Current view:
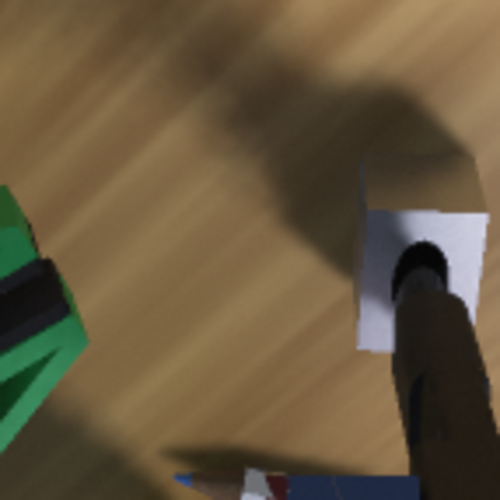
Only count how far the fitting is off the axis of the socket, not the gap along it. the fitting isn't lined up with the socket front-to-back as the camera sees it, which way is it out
back, away from the camera
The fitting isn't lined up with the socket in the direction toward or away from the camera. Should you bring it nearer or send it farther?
Nearer
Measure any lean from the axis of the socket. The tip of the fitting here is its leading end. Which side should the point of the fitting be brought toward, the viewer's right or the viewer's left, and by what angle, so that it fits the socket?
The viewer's right, 3.0°
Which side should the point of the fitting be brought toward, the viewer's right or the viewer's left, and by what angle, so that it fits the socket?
The viewer's right, 3.0°
